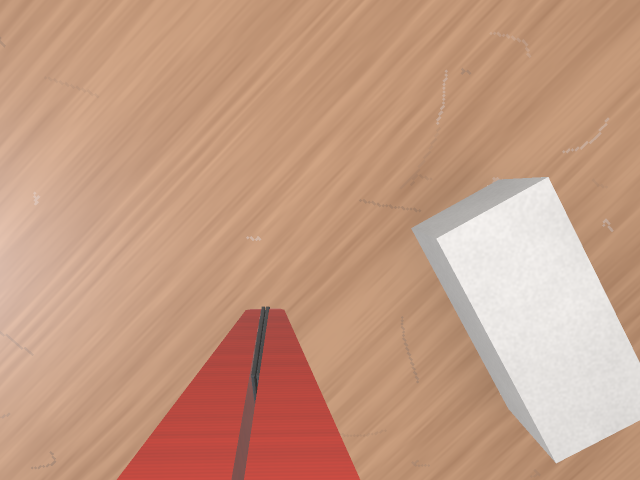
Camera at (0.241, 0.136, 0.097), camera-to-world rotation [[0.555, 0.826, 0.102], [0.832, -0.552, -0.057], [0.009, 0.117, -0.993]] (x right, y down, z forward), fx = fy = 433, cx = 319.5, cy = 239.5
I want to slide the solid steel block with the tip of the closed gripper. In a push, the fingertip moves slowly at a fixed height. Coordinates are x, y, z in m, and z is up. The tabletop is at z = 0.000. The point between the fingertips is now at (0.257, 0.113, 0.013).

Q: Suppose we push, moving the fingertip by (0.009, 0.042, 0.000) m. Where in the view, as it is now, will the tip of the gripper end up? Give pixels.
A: (472, 241)

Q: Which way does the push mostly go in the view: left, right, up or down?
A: right

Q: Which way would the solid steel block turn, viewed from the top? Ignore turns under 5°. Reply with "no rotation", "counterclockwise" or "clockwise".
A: clockwise

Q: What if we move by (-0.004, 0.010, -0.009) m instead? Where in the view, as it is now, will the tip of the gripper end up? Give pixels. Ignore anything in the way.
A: (297, 267)
